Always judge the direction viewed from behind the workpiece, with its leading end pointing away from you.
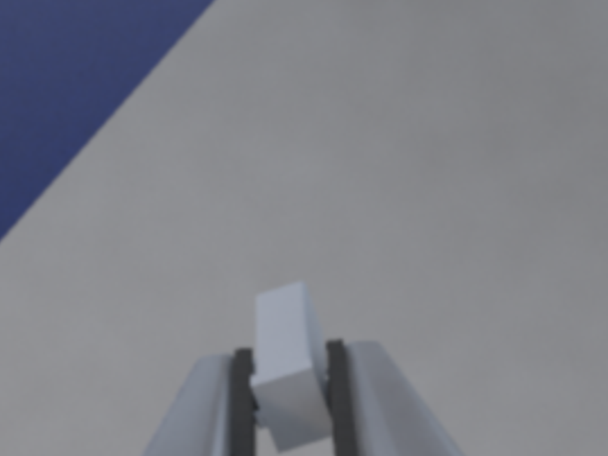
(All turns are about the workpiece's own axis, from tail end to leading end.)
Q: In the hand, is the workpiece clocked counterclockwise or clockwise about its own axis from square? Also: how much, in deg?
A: Counterclockwise, 14.6°
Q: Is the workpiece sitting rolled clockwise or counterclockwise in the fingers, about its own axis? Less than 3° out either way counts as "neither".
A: Counterclockwise
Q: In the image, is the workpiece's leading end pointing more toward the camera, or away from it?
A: Away
